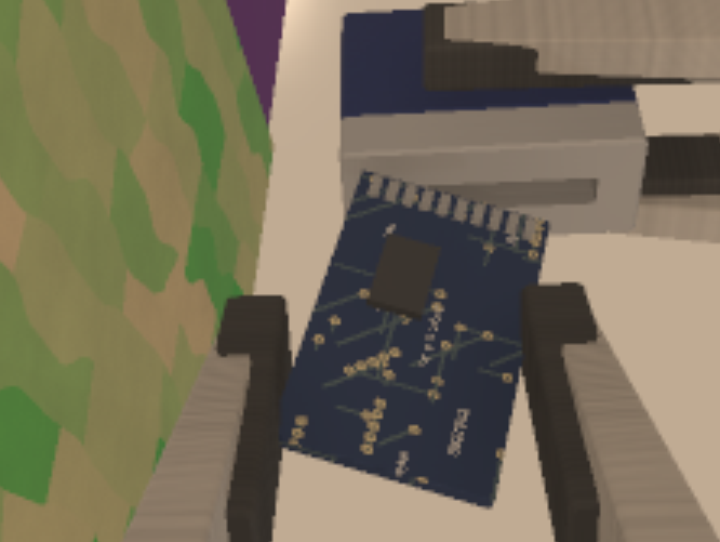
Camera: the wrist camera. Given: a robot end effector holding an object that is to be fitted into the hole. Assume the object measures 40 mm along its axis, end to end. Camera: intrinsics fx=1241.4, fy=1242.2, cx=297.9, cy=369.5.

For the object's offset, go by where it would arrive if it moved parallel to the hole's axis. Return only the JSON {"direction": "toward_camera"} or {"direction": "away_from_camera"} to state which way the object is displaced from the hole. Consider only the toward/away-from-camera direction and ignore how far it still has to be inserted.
{"direction": "toward_camera"}

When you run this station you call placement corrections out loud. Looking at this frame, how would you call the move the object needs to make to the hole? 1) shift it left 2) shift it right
2

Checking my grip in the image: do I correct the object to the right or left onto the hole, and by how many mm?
Right, 4.1 mm

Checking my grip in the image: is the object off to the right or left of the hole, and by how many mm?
Left, 4.1 mm

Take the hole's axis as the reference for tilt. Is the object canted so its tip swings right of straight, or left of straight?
Right

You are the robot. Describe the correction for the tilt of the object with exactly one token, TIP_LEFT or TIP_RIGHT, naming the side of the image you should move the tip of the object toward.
TIP_LEFT

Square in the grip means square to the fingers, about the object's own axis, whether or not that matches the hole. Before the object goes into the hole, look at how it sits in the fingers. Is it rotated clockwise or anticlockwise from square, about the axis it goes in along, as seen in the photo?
It's rotated clockwise from square.

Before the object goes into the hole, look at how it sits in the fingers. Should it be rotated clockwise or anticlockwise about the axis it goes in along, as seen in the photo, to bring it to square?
It should be rotated anticlockwise.

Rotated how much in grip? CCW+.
-12°

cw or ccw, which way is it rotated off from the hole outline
cw

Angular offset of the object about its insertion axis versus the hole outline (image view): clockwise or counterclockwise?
clockwise

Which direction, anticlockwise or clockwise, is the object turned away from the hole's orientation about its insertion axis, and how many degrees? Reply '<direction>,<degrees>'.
clockwise,12
